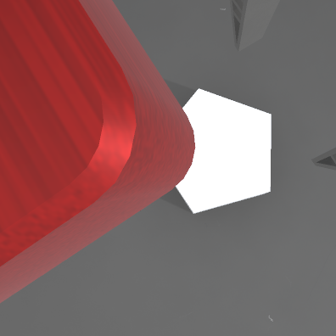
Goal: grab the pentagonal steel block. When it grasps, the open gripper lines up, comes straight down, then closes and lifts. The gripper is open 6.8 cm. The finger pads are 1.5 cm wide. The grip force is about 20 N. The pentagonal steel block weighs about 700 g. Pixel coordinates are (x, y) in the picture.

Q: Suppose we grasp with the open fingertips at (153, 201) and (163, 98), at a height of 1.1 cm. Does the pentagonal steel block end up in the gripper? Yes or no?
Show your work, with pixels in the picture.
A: Way in: clear.
The fingers overlap it by 1.1 cm from their tips.
They meet a corner or a slope.
That's too steep for friction to hold.
Answer: No
